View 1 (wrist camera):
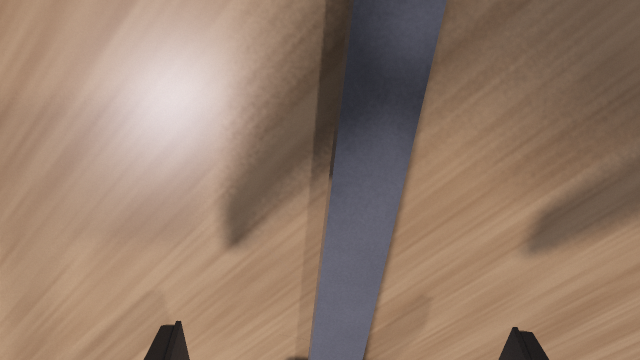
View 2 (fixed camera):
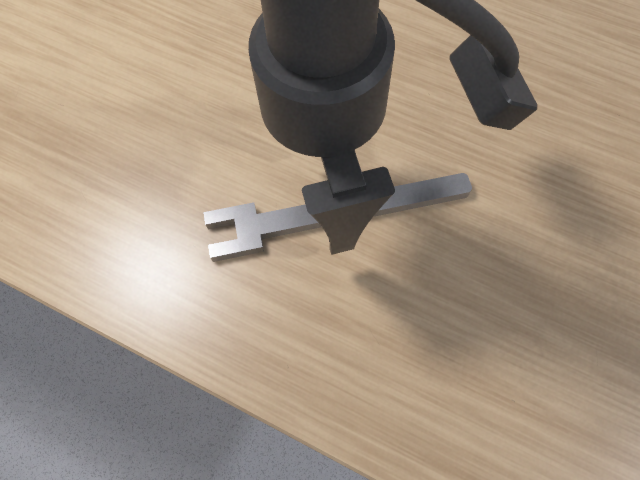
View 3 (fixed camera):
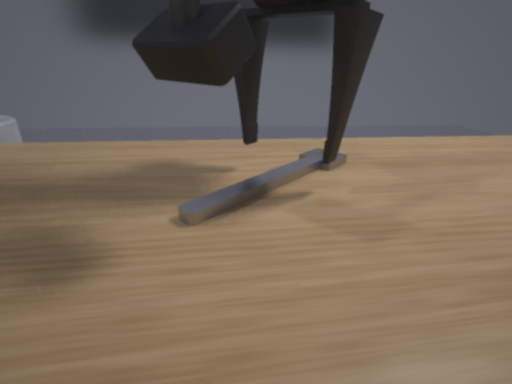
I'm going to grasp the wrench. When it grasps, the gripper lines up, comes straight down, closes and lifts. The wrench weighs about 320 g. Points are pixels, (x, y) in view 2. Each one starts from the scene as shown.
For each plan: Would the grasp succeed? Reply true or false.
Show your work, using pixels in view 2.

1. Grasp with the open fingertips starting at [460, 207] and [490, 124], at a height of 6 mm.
Way in: clear.
The fingers overlap it by 4 mm from their tips.
They only catch its edge, so the first finger pushes it aside.
Answer: false

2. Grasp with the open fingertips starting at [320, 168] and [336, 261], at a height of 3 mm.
Way in: clear.
The fingers overlap it by 7 mm from their tips.
Width at the pads: 17 mm
Once gripped, the pads press on it head-on.
Weight: about 320 g
Center of mass: [327, 212], 1 mm horizontally from the middle of where it's gripped
The pads can hold that.
Answer: true

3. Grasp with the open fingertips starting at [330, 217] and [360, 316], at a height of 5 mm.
Way in: a finger hits the wrench at [340, 211].
Answer: false

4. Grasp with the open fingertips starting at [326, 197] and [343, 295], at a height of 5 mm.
Way in: clear.
The fingers overlap it by 5 mm from their tips.
Width at the pads: 16 mm
Once gripped, the pads press on it head-on.
Weight: about 320 g
Center of mass: [327, 212], 1 mm horizontally from the middle of where it's gripped
The pads can hold that.
Answer: true

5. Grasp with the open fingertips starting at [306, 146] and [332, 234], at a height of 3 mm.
Way in: clear.
The fingers overlap it by 7 mm from their tips.
Width at the pads: 16 mm
Once gripped, the pads press on it head-on.
Weight: about 320 g
Center of mass: [327, 212], 1 mm horizontally from the middle of where it's gripped
The pads can hold that.
Answer: true

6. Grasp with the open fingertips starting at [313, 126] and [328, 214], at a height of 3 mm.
Way in: a finger hits the wrench at [318, 212].
Answer: false
